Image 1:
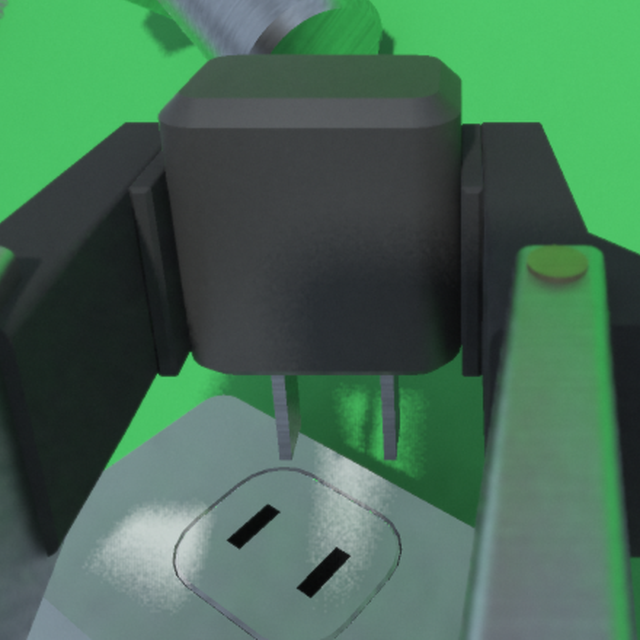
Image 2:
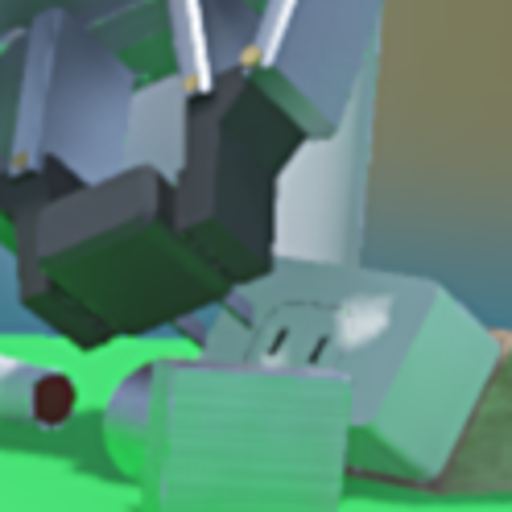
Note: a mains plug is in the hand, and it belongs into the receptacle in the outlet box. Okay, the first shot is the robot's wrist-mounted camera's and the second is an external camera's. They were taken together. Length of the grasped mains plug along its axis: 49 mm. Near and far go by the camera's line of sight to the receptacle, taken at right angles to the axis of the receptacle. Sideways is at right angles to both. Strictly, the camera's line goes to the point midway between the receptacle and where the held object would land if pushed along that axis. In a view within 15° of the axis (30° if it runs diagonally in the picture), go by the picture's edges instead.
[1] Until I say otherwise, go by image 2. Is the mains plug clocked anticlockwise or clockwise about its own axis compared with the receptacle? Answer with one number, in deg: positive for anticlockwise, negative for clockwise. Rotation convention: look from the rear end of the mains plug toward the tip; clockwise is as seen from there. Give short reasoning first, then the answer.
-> Across its tip, its midline runs from (201, 340) to (255, 317)
Matched to the receptacle, that would run from (205, 324) to (251, 333)
So it's rolled about 34° anticlockwise
Answer: 34

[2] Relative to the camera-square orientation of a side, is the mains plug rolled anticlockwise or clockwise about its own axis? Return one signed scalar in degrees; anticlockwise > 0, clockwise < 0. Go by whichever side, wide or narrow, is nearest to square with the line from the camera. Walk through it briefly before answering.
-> Across its tip, its midline runs from (201, 340) to (255, 317)
Square to the camera, that would run from (206, 352) to (250, 305)
So it's rolled about 35° clockwise
Answer: -35

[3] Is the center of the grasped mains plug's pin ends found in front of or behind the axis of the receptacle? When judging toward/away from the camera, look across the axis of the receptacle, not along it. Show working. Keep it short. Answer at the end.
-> Image 2: tip at (228, 328), receptacle at (298, 346)
Image 1: tip at (341, 443), receptacle at (288, 548)
Let g be the gap along the axis, d the offset away from image 2's camera, and s the offset downward in image 2
s ≈ 7.2 mm
In image 2 it looks 13.7 mm out along the axis: 0.75 g + 0.66 d = 13.7
In image 1 it looks 10.2 mm out along the axis: 0.68 g - 0.69 d + 0.24 s = 10.2
Solving: g = 15.6 mm, d = 3.1 mm
Answer: behind

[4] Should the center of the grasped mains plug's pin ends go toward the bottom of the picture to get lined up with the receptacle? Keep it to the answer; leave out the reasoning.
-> no

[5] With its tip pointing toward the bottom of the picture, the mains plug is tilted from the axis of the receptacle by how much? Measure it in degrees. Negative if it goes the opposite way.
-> 0
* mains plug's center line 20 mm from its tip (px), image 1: (332, 307)
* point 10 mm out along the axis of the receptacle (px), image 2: (272, 323)
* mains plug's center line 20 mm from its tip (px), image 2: (173, 282)
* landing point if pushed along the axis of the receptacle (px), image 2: (269, 363)
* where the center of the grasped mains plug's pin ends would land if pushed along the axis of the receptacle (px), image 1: (348, 537)
